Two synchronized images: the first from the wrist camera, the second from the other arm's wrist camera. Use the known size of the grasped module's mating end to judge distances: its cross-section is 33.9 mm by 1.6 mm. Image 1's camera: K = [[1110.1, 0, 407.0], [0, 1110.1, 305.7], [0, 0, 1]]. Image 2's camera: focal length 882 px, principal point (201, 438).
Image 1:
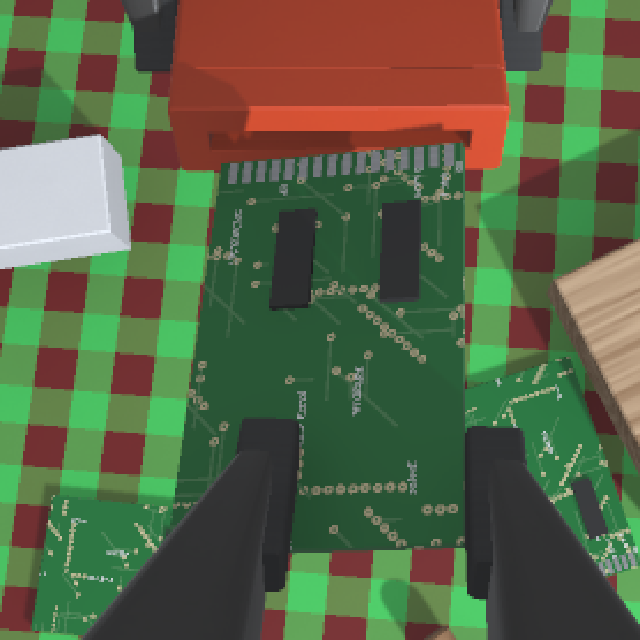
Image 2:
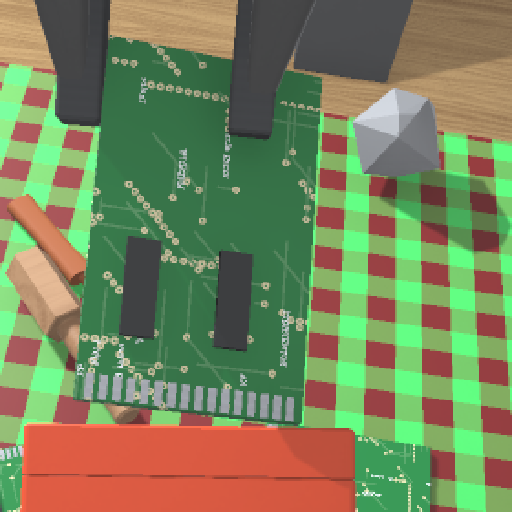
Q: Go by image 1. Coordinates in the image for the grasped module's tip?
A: (341, 155)

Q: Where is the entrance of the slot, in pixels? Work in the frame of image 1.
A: (340, 141)

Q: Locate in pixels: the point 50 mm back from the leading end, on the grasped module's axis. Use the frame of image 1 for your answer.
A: (317, 499)

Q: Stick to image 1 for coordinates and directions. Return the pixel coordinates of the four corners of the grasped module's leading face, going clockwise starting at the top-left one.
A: (221, 162), (463, 141), (464, 148), (225, 169)

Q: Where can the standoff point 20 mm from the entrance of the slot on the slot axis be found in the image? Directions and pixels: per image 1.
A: (341, 261)

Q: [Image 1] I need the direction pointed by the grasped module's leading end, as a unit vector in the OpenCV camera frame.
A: [0.03, -0.86, 0.52]

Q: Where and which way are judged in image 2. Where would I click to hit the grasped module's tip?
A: (189, 413)

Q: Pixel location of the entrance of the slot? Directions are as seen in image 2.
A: (189, 432)

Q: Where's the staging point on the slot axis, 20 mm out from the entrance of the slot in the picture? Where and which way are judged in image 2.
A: (191, 300)

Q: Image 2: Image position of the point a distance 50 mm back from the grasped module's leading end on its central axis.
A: (214, 94)

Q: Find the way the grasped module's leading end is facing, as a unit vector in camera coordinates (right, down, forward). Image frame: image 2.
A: [-0.08, 0.99, -0.14]

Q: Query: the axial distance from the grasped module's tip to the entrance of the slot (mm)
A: 2.9 mm

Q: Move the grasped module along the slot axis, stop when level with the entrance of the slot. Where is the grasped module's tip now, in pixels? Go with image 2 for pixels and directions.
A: (189, 432)

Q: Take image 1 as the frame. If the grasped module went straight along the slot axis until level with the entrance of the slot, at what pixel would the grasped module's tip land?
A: (341, 139)

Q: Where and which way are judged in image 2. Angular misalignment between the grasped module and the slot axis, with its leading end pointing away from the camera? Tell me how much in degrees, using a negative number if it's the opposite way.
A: 0

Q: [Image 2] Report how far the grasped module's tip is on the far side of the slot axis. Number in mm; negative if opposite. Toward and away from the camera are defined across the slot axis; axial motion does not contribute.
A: -0.4

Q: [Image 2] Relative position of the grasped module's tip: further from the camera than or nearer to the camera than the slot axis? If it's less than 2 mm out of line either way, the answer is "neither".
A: neither

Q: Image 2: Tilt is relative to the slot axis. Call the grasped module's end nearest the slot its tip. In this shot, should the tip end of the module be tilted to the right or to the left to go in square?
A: It should be tilted to the right.

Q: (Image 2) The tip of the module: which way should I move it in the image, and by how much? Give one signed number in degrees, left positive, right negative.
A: -4°

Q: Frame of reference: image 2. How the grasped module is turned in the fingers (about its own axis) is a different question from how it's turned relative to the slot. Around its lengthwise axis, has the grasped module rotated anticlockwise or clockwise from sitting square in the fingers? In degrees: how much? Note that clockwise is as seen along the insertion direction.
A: anticlockwise, 12°

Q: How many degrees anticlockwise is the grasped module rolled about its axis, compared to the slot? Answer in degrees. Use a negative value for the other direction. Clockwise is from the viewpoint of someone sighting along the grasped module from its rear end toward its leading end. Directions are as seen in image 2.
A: 12

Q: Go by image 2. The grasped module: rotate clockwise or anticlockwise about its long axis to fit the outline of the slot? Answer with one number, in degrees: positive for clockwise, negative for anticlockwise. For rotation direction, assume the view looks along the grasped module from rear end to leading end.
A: 12
